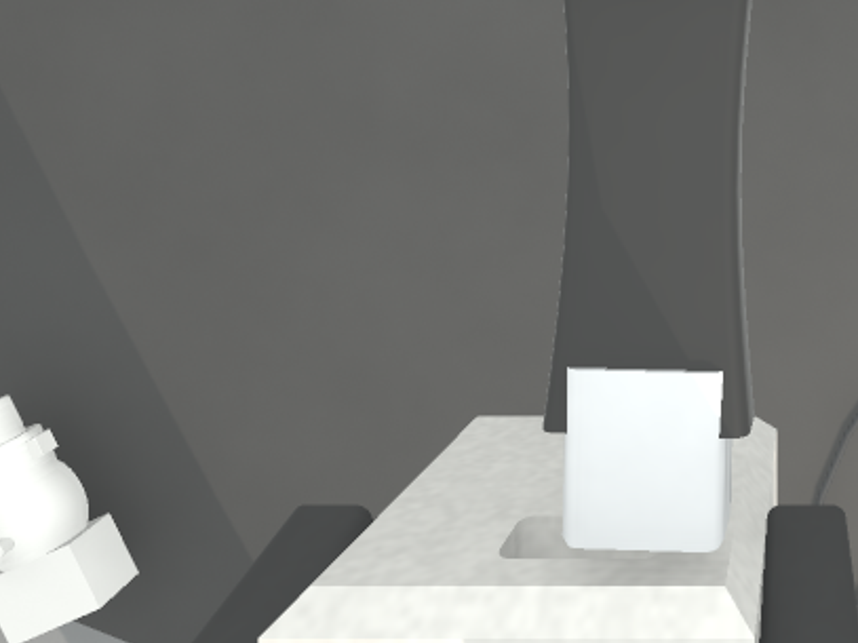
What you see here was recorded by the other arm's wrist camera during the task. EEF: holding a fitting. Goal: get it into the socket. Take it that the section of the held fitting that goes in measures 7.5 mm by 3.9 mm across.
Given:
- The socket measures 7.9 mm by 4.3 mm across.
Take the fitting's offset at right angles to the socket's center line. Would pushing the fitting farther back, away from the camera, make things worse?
No

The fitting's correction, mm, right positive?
-2.9 mm

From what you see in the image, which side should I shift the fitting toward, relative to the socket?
The left
